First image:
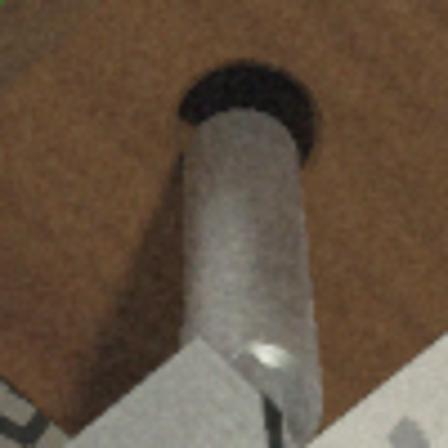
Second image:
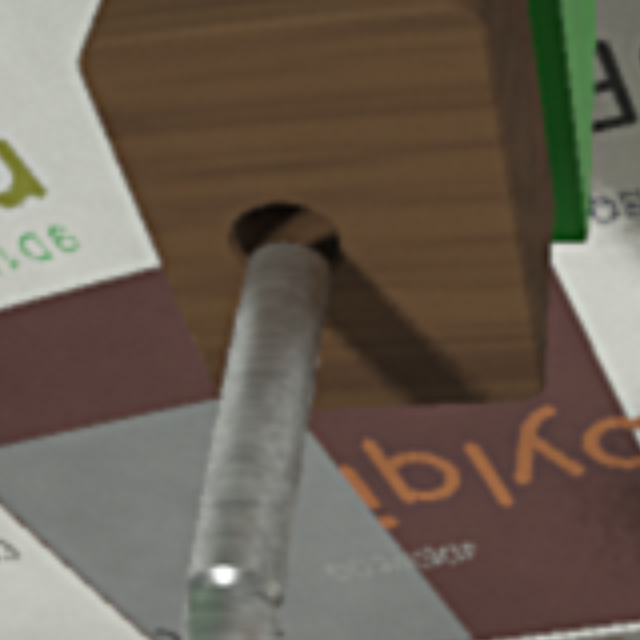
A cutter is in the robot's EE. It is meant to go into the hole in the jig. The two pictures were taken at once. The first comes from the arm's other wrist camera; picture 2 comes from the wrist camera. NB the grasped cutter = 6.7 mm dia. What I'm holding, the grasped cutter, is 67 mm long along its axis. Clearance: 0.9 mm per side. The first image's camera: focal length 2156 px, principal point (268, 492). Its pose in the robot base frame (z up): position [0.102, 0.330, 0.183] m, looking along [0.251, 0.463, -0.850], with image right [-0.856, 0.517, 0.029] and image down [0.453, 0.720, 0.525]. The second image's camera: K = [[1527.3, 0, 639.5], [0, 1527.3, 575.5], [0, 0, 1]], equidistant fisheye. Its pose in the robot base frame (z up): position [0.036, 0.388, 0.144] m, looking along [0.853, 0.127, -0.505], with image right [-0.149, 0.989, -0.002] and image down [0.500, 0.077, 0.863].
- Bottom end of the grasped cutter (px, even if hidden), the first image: (241, 158)
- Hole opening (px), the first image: (245, 135)
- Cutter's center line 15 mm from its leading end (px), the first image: (246, 270)
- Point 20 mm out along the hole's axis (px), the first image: (252, 285)
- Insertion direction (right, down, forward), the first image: [-0.03, -0.53, 0.85]
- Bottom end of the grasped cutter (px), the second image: (290, 265)
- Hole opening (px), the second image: (286, 243)
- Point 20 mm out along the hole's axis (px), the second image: (248, 451)
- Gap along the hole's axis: 1.7 mm
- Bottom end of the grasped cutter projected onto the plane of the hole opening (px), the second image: (293, 249)
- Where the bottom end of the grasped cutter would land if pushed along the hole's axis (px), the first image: (240, 147)

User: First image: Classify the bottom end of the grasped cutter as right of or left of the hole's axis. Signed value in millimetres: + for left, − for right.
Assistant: 0.3

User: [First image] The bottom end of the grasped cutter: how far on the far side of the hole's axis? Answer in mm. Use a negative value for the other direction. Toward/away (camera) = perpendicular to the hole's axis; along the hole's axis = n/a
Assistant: 0.8

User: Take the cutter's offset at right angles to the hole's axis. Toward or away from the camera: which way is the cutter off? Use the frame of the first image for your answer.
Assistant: Away from the camera
